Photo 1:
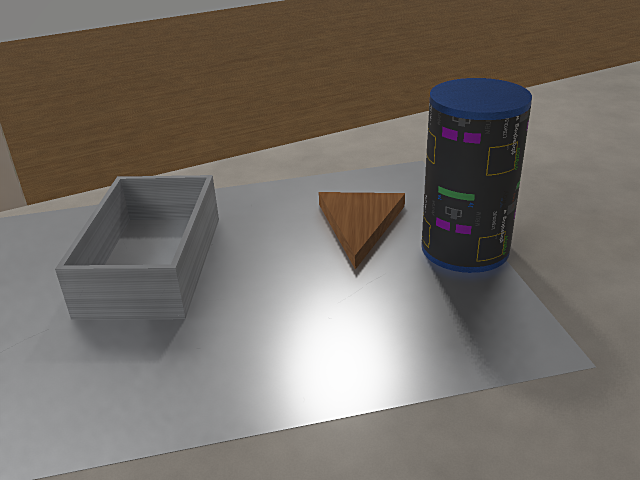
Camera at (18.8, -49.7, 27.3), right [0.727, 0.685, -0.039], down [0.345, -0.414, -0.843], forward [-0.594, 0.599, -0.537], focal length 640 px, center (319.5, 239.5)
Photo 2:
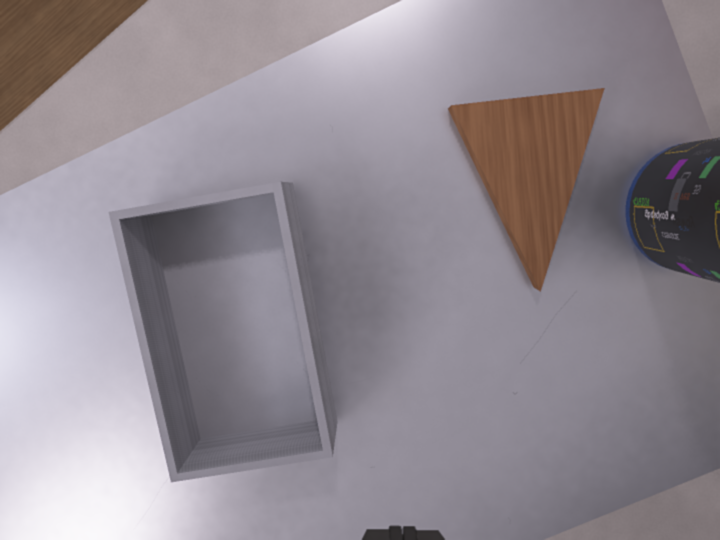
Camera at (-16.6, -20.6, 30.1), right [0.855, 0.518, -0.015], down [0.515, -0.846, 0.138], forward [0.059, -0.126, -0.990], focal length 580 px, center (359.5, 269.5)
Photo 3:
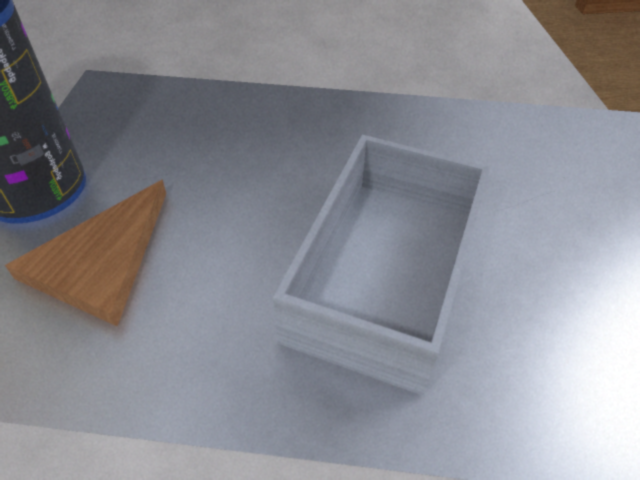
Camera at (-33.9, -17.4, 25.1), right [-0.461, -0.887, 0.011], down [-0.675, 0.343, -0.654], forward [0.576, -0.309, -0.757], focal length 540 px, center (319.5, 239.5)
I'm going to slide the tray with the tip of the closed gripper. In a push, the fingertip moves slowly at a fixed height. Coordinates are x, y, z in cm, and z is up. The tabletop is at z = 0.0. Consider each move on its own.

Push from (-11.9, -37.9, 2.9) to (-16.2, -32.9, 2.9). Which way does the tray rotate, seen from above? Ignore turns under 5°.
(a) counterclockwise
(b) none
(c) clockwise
b

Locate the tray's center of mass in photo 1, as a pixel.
(149, 247)

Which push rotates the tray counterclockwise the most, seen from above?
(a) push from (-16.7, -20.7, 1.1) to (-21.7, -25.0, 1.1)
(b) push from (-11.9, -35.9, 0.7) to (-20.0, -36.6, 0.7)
(a)

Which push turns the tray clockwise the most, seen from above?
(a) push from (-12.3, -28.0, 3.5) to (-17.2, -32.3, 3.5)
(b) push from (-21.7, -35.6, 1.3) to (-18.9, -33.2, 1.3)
(a)
